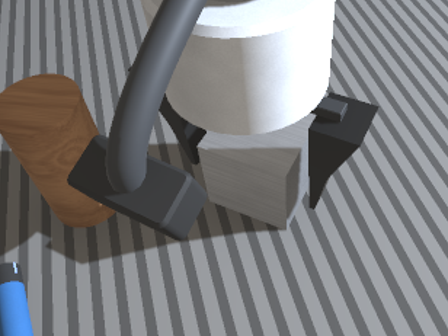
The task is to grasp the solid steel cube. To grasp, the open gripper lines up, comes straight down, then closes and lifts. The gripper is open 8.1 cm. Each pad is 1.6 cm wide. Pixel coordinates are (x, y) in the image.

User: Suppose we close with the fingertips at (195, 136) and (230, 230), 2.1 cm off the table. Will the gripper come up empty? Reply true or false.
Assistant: true
